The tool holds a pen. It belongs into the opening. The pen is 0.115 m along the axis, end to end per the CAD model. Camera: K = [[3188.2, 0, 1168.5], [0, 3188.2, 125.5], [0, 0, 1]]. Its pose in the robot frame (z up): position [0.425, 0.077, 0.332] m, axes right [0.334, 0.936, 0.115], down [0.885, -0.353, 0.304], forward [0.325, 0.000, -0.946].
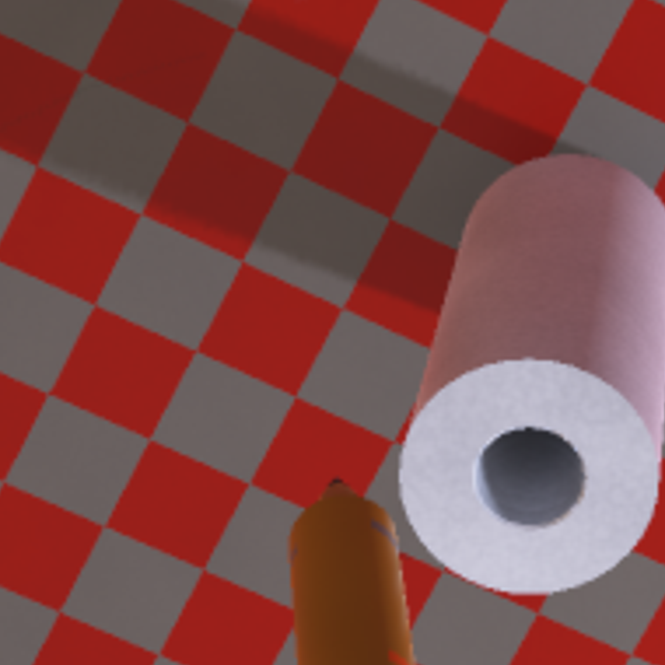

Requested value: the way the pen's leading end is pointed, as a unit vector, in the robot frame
[-0.08, -0.15, -0.99]
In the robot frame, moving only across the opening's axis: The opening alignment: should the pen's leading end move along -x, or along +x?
+x
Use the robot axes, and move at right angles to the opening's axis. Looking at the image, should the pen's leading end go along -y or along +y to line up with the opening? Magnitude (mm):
+y, 4.0 mm
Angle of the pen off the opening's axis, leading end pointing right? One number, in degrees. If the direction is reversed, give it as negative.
-10
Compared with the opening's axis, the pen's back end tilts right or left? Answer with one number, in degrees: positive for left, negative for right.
-10
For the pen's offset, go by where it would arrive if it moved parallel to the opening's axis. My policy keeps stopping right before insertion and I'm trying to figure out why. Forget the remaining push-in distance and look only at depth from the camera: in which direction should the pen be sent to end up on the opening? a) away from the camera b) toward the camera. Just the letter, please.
a
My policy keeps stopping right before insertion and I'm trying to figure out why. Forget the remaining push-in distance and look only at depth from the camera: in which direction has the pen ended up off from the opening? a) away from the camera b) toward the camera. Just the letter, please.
b
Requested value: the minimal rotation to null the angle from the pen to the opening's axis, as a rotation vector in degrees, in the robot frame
[9, -5, 0]
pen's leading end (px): [336, 482]
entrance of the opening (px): [529, 478]
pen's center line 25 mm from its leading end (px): [352, 630]
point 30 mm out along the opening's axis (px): [502, 626]
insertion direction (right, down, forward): [-0.11, -0.30, 0.95]
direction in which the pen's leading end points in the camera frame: [-0.28, -0.32, 0.91]
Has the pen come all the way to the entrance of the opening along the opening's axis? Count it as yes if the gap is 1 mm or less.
no
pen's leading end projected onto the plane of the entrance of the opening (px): [395, 298]
